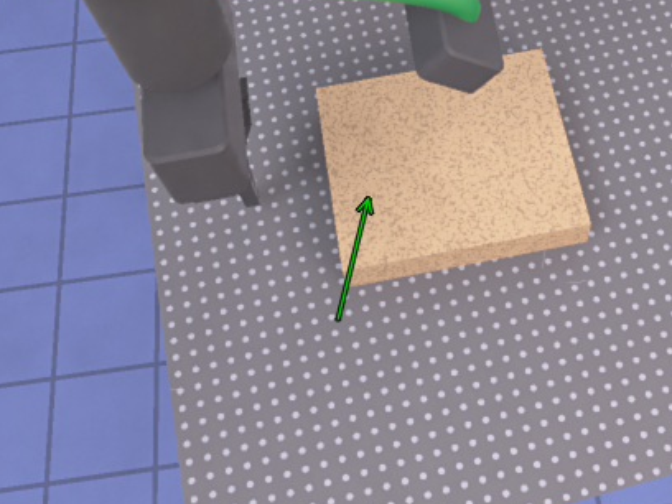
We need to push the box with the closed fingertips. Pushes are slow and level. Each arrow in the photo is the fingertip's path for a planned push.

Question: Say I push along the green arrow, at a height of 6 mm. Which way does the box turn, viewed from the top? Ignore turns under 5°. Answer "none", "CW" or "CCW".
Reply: CW
